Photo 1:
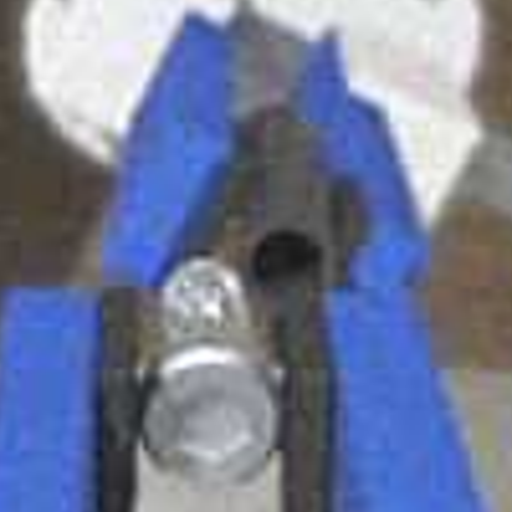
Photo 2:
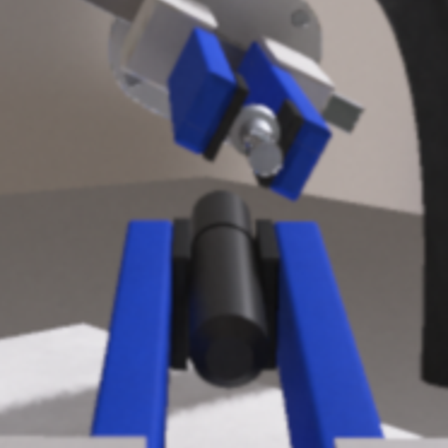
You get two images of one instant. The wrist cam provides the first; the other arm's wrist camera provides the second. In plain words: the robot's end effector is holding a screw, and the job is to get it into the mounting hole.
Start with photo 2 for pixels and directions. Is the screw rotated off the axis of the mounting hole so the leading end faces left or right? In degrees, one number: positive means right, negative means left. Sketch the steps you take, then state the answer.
Leading end at (265, 159)
20 mm back along its center line: (254, 134)
If it were straight, that would be at (259, 132)
The difference has a component of 5.1 px left
At about 5.38 px/mm, that's 5.1 / 5.38 = 0.9 mm
Its rear end leans asin(0.9 / 20) = 3° that way, so its leading end points right
So: 3
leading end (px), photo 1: (203, 300)
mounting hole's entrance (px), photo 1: (286, 264)
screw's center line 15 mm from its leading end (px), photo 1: (207, 370)
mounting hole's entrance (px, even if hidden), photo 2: (220, 219)
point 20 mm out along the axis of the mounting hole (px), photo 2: (218, 181)
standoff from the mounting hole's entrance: 29.1 mm
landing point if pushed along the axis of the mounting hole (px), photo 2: (276, 209)
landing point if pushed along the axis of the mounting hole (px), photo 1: (207, 205)
